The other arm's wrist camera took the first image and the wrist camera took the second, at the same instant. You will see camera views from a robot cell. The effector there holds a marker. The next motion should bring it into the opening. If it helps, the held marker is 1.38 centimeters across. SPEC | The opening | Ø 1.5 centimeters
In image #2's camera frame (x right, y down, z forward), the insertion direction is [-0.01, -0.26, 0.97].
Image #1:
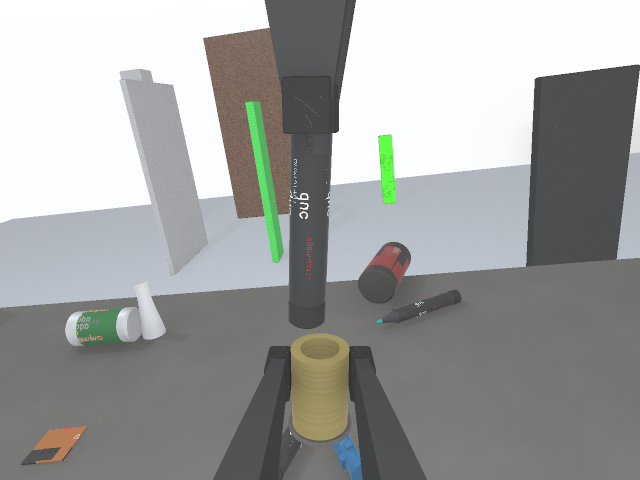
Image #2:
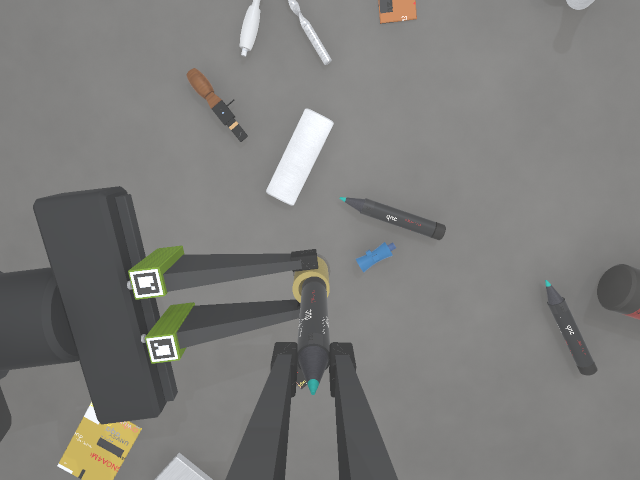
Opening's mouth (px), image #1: (319, 348)
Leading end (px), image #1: (306, 321)
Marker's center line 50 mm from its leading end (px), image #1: (310, 188)
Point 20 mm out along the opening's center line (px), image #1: (319, 299)
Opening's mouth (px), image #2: (311, 289)
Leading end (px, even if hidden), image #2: (314, 287)
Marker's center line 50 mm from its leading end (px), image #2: (313, 332)
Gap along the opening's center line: 9.9 mm
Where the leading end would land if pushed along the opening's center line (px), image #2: (314, 280)
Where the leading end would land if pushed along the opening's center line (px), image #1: (306, 344)
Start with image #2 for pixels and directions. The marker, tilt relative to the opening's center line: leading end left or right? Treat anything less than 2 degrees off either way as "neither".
neither
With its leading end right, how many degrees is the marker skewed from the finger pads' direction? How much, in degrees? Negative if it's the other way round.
0
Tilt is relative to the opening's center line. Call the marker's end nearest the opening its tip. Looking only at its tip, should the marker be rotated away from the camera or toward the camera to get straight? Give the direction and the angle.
Away from the camera, 2°
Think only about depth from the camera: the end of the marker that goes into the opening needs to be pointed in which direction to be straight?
Away from the camera
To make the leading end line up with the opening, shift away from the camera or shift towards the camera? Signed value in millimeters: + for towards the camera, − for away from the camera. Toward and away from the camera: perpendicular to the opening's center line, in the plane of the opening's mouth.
-5.3
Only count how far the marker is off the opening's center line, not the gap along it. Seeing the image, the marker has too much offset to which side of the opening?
The right
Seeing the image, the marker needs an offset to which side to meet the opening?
The left
